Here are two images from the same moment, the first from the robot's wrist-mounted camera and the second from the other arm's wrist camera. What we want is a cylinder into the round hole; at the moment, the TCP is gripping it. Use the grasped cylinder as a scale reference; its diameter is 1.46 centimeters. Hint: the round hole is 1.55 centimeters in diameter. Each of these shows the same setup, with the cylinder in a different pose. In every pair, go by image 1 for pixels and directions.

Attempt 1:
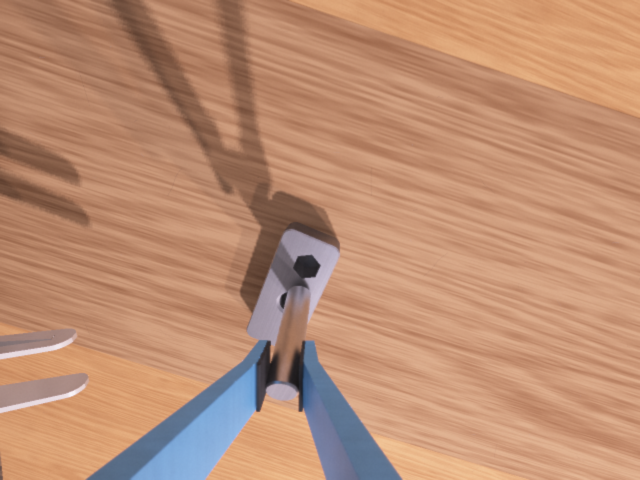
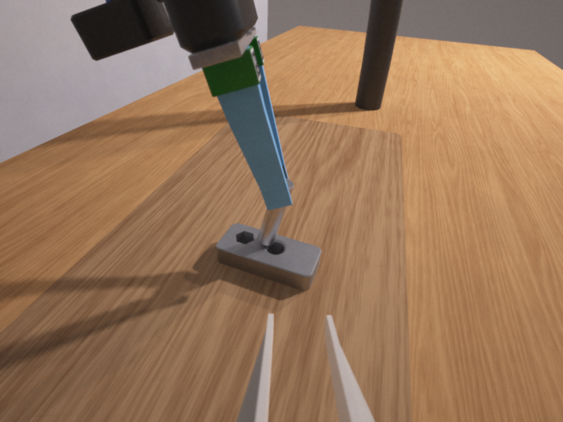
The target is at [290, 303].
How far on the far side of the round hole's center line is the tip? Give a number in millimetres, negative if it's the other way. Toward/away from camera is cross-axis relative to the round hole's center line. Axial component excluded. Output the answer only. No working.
-9.7
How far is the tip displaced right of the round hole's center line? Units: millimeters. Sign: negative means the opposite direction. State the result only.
3.4
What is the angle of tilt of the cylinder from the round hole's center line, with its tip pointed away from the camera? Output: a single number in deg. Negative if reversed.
-12
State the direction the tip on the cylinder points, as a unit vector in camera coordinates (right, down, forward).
[0.06, -0.52, 0.85]

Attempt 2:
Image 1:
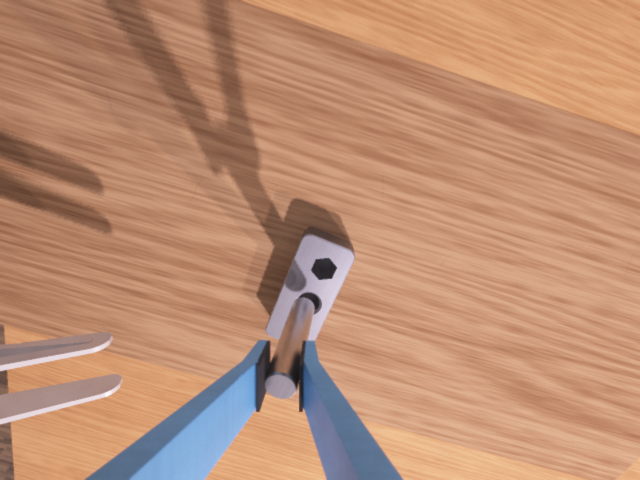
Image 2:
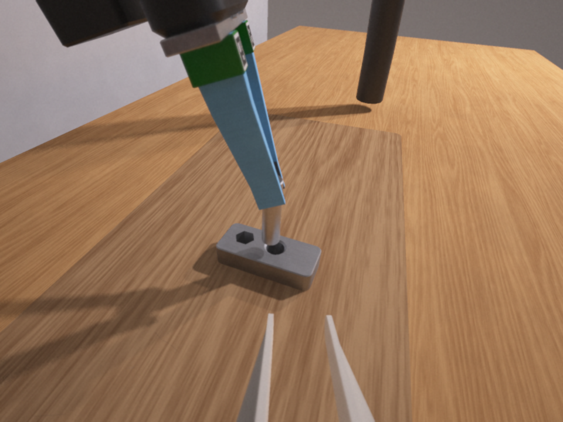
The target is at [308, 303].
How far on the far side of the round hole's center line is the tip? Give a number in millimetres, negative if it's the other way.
-3.8
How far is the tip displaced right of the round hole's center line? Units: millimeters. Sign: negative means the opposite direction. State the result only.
-2.8
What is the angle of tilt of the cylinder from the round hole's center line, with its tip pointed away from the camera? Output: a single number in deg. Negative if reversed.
-1
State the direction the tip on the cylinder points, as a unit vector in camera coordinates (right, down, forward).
[0.10, -0.32, 0.94]

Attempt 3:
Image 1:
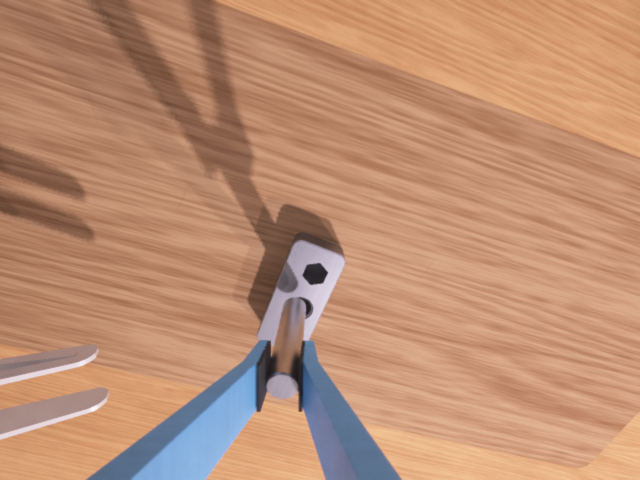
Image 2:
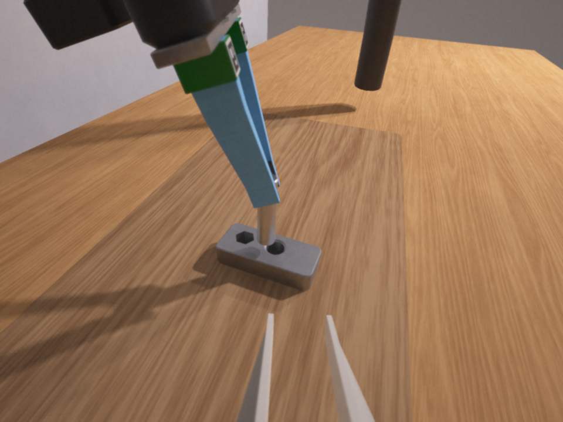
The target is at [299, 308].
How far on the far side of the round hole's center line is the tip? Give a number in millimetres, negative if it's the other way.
-7.4
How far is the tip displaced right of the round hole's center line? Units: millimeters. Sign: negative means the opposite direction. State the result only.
-3.5
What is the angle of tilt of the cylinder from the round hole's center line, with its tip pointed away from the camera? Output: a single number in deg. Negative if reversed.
0
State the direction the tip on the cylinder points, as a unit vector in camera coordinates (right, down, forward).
[-0.01, -0.32, 0.95]

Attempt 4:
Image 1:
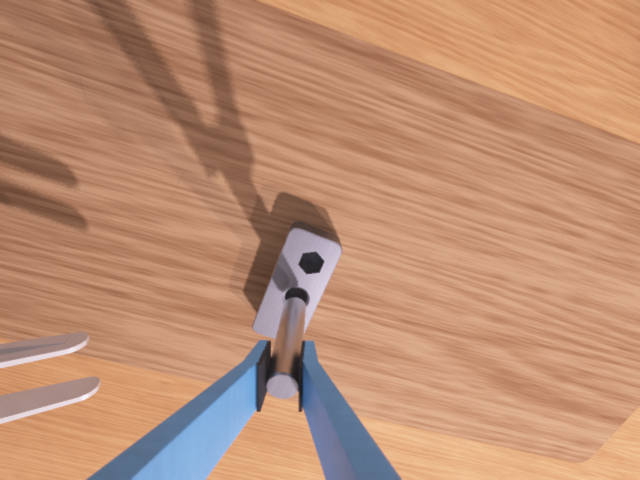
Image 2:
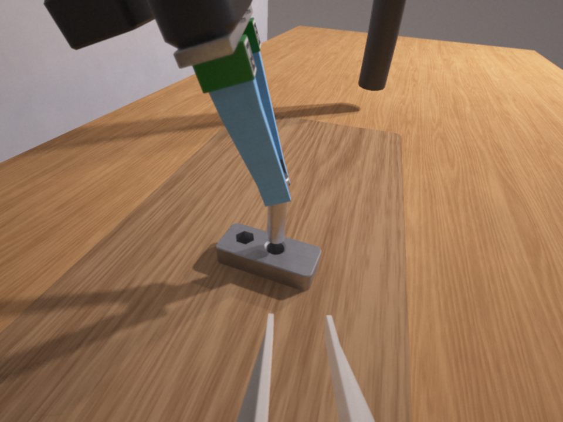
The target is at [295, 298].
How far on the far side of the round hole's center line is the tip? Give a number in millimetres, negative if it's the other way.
0.0
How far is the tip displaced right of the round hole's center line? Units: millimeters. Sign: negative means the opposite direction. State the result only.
0.0
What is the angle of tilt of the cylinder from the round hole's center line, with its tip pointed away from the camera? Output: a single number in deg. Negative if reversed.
0
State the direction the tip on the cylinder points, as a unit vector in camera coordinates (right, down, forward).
[-0.01, -0.32, 0.95]

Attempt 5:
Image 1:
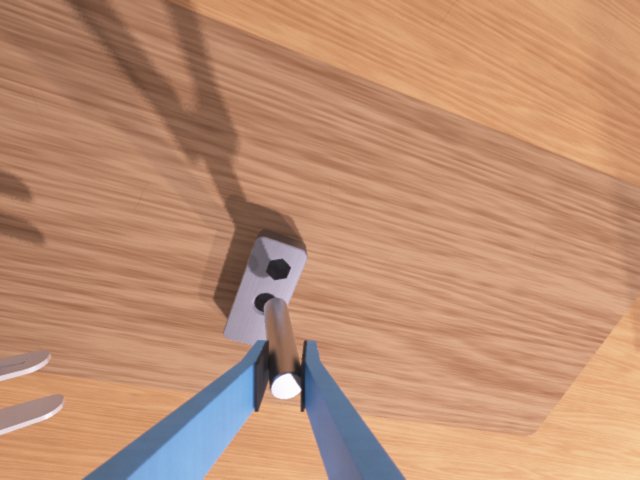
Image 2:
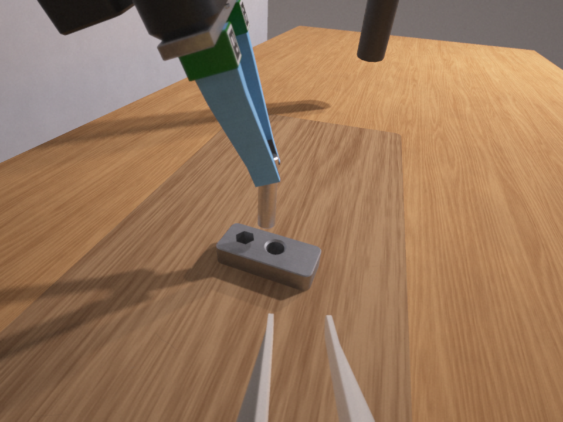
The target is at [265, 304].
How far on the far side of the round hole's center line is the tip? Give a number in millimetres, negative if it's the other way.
-9.5
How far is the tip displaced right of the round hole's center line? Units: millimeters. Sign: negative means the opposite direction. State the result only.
7.1
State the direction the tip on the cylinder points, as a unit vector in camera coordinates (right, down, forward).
[-0.24, -0.32, 0.92]
